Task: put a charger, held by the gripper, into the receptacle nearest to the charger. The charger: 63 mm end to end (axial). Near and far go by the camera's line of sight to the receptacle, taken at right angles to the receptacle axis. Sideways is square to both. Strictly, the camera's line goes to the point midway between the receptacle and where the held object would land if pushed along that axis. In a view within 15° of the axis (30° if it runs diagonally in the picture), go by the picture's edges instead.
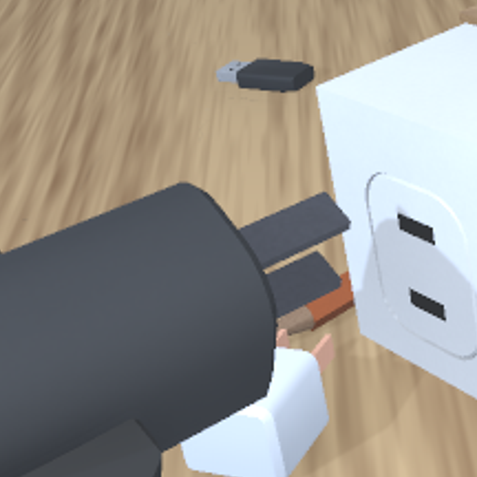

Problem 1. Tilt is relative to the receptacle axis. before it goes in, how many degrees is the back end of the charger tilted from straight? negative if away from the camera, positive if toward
-4°

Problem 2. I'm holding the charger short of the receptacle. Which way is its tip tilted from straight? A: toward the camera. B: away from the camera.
A

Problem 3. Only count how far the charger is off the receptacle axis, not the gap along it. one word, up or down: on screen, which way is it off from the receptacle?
up

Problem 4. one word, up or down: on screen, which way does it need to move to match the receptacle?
down

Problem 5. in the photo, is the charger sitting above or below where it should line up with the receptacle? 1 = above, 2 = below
1

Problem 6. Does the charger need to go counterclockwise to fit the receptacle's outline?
Yes

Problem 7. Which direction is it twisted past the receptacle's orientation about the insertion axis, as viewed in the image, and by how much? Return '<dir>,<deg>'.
clockwise,26

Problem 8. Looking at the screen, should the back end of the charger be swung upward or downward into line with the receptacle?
downward

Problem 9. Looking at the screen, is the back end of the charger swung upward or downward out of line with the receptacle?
upward
